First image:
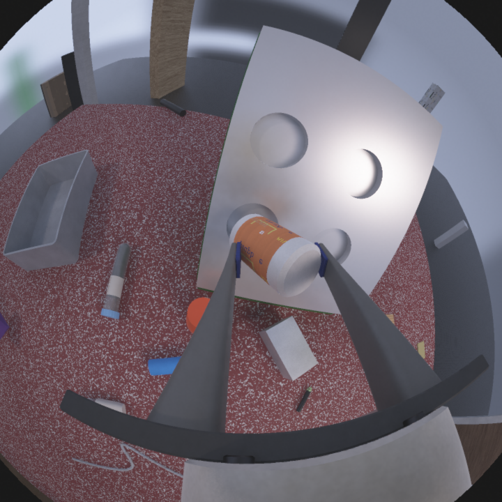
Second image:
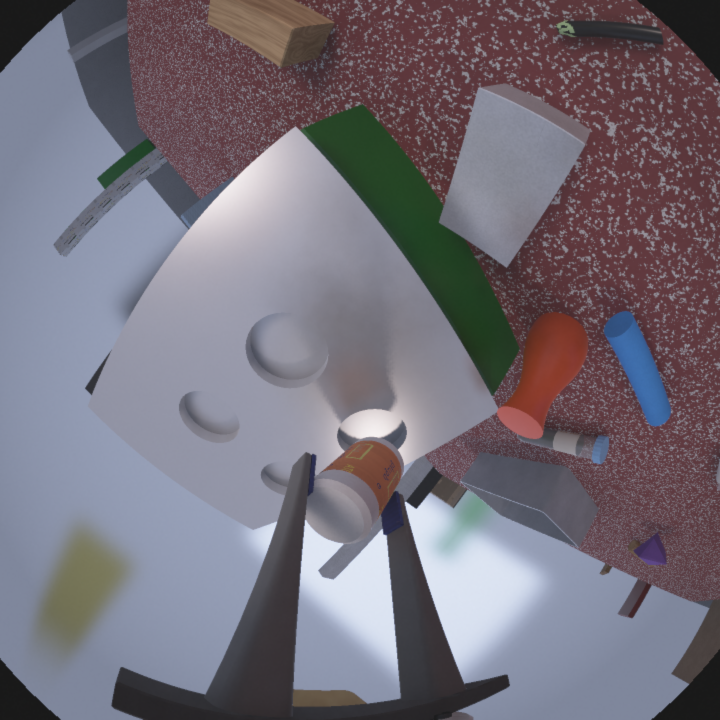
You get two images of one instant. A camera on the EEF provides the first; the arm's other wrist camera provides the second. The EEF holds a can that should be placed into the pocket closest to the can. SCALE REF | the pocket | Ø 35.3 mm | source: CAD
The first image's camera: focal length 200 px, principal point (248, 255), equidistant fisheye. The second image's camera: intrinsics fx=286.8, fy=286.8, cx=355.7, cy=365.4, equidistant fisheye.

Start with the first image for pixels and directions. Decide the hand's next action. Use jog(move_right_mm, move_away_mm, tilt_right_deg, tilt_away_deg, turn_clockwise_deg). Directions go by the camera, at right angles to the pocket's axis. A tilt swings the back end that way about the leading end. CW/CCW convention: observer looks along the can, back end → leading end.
jog(2.7, 1.8, -33, -2, 0)
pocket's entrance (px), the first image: (252, 228)
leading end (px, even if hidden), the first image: (248, 235)
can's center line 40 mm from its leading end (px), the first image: (294, 267)
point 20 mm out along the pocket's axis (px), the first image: (252, 241)
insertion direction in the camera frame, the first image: [0.01, -0.49, 0.87]
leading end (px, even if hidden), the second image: (376, 462)
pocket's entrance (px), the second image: (372, 436)
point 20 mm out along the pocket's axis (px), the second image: (375, 466)
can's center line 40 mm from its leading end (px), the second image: (338, 507)
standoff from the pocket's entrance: 15 mm
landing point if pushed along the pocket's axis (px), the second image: (374, 440)
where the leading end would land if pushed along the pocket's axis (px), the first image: (248, 226)
